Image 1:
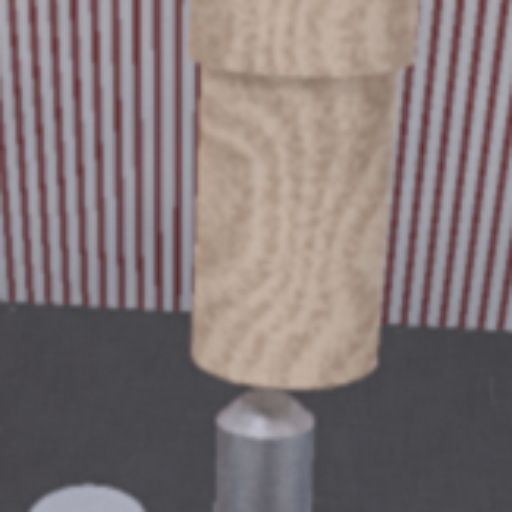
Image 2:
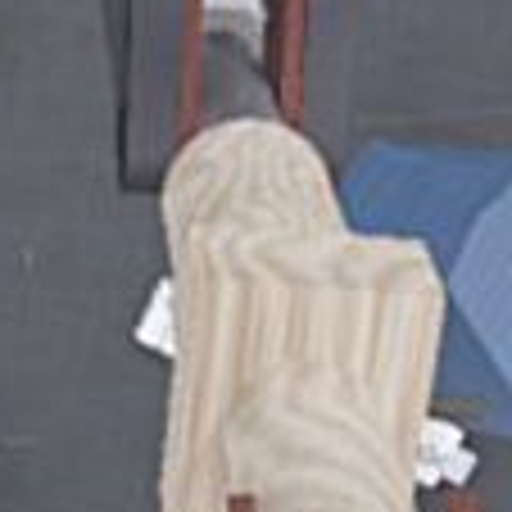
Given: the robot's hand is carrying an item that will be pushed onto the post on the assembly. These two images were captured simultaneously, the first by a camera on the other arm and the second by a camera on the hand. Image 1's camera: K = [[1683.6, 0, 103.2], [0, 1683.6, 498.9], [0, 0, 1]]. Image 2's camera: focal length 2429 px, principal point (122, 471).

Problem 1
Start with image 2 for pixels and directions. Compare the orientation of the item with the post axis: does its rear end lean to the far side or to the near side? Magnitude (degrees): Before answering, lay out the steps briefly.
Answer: If it were straight, the item would be seen about 22° from end-on
It's seen about 21° from end-on
Its rear end leans 22 - 21 = 1° to the near side, so its leading end points to the far side
Answer: 1 degree to the near side
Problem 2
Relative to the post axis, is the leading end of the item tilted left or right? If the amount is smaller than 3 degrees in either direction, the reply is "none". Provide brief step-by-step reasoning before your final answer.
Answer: Leading end at (246, 198)
50 mm back along its center line: (314, 469)
If it were straight, that would be at (333, 469)
The difference has a component of 18.8 px left
At about 15.51 px/mm, that's 18.8 / 15.51 = 1.2 mm
Its rear end leans asin(1.2 / 50) = 1° that way, so its leading end points right
Answer: none
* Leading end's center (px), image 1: (283, 359)
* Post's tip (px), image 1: (266, 398)
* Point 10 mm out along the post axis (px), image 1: (269, 270)
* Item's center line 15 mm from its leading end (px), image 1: (294, 160)
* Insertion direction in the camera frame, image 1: [0.02, 0.91, 0.40]
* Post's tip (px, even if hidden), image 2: (257, 181)
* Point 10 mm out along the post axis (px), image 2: (272, 224)
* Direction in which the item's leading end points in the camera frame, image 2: [-0.04, -0.45, 0.89]
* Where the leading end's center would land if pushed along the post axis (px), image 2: (242, 186)
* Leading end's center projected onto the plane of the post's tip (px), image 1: (282, 396)
